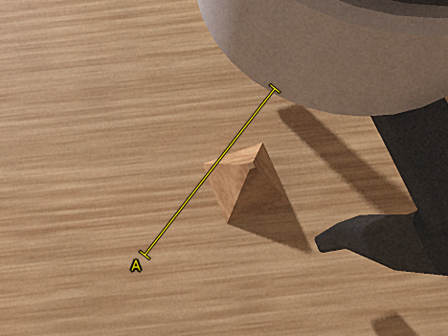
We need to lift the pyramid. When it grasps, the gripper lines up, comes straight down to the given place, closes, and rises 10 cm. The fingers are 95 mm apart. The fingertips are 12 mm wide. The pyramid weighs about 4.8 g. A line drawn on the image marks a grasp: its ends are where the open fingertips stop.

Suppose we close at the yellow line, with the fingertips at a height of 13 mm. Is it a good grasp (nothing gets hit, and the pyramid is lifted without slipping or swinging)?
No
